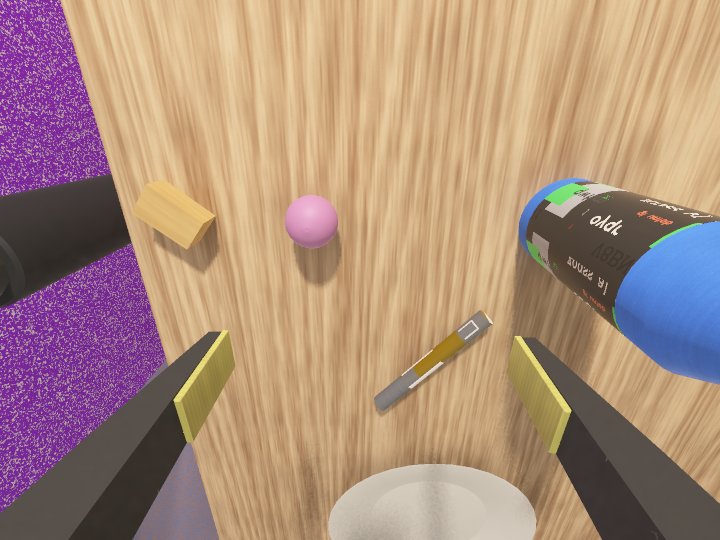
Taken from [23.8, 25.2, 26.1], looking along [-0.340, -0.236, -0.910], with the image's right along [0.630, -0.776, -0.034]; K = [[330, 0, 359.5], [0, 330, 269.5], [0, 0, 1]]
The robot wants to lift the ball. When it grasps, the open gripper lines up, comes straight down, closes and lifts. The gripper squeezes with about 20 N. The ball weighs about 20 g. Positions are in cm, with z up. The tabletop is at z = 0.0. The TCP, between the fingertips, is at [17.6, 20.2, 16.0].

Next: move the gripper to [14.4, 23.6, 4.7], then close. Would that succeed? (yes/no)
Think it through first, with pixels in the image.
Open fingertips: [229, 250] and [378, 251]
Their height above the table: 4.7 cm
Way in: clear.
Between the pads: nothing. They close 0.8 cm short of it.
Answer: no

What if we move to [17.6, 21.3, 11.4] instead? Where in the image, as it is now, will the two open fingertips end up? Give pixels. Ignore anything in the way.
[250, 279] and [460, 282]

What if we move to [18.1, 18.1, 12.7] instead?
[301, 323] and [521, 327]

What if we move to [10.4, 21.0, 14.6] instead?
[157, 412] and [371, 418]

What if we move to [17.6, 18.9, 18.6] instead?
[237, 420] and [569, 429]

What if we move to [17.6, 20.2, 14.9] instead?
[242, 331] and [499, 336]

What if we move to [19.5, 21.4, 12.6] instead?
[259, 261] and [495, 264]
